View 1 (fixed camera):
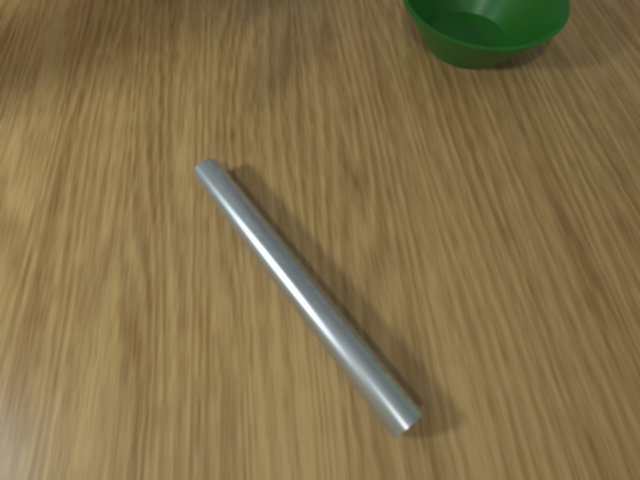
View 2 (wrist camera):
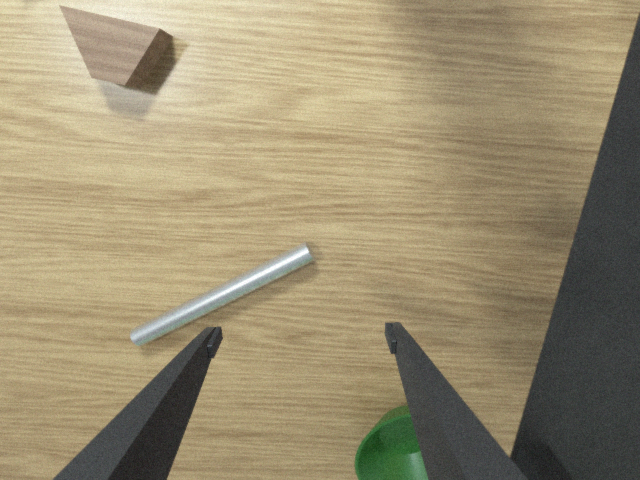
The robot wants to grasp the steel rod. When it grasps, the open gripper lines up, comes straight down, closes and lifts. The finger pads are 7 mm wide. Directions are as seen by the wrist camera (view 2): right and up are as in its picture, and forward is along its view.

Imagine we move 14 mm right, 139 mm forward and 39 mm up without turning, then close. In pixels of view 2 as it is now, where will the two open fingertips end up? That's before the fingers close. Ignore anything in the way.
(283, 244) and (370, 241)

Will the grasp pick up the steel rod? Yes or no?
No

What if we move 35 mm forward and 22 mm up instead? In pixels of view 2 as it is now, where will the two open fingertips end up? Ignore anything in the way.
(239, 275) and (373, 272)

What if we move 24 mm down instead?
(222, 385) and (384, 381)

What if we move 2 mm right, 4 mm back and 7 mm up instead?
(224, 318) and (390, 314)

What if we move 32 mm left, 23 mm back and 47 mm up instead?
(124, 227) and (313, 222)

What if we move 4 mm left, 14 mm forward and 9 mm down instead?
(222, 342) and (372, 338)

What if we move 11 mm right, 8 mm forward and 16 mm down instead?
(249, 362) and (403, 358)

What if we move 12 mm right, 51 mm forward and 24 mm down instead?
(266, 349) and (389, 346)

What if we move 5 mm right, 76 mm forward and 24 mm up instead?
(261, 266) and (371, 263)
